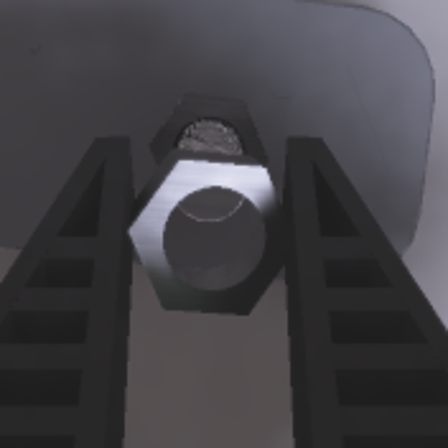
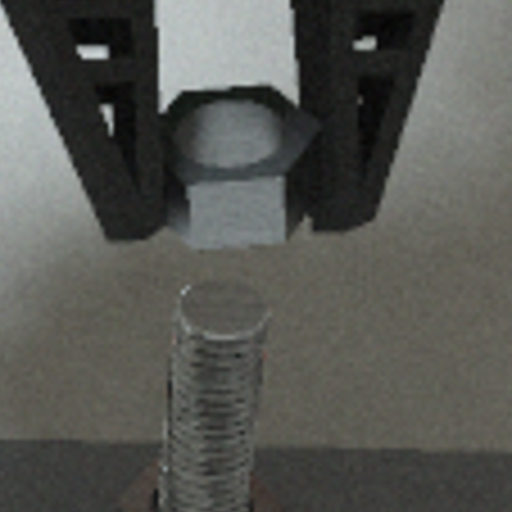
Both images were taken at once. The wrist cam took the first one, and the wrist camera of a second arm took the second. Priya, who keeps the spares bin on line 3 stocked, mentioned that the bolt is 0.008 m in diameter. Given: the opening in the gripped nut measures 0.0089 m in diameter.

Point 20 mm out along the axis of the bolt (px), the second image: [243, 108]
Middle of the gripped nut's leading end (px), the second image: [235, 200]
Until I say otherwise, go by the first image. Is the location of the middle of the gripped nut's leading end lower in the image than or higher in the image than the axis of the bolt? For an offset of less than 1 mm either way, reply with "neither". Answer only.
Lower
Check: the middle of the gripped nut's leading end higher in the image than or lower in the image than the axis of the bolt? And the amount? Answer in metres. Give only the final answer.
Lower, 0.0018 m
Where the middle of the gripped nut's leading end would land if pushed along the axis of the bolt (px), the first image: [203, 201]
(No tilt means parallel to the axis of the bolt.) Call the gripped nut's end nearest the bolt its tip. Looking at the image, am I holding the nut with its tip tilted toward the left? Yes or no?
Yes
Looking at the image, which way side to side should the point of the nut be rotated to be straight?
Right
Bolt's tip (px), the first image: [209, 184]
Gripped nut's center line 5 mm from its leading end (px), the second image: [231, 151]
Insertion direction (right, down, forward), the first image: [0.00, 0.00, 1.00]
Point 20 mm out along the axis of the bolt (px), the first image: [209, 225]
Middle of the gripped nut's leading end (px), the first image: [203, 221]
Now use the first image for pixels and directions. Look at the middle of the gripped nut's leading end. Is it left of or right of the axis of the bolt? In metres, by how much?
Left, 0.0005 m
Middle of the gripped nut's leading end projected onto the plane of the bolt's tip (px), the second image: [225, 293]
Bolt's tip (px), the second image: [222, 306]
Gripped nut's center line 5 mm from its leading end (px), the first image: [211, 233]
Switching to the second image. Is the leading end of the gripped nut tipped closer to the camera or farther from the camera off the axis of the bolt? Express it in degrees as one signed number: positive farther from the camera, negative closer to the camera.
1
